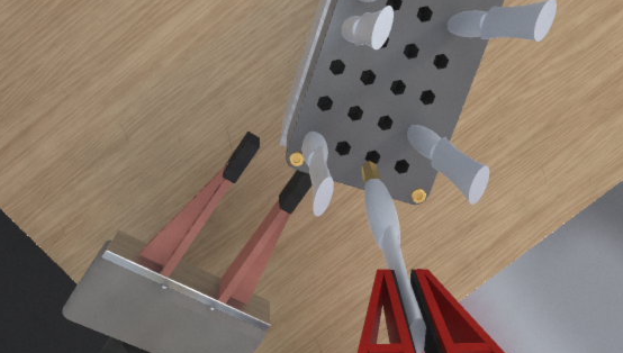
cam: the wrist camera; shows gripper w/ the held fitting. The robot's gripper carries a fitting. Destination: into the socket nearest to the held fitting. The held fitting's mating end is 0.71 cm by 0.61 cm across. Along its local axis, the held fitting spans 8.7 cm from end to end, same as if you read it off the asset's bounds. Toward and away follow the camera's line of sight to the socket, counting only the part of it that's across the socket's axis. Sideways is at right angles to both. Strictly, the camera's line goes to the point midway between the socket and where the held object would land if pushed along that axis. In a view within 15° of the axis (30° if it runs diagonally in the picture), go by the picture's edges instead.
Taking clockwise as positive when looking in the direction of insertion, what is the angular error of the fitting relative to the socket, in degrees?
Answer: -17°
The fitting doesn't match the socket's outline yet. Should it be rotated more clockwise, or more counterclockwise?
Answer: It should be rotated more clockwise.
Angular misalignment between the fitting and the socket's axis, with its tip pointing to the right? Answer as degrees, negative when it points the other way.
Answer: 7
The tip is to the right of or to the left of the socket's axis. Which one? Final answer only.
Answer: left
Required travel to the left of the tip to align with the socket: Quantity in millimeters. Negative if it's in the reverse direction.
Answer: -3.9
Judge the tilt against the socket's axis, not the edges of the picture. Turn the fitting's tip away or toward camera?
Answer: away
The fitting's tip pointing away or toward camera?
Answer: toward
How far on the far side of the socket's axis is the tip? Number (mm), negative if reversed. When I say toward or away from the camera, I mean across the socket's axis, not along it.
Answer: -3.2
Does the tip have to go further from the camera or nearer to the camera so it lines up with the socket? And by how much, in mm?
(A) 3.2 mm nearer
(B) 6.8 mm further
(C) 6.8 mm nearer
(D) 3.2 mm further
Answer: D
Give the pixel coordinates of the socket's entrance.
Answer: [372, 157]
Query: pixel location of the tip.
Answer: [368, 167]
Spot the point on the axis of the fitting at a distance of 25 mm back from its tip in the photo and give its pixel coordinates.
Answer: [377, 199]
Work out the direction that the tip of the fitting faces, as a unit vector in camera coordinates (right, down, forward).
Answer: [-0.04, -0.33, 0.94]
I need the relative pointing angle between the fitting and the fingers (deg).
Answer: 6°
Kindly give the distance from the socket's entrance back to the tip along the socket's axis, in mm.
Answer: 17.6 mm
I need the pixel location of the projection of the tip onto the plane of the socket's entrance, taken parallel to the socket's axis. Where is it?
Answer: [362, 156]
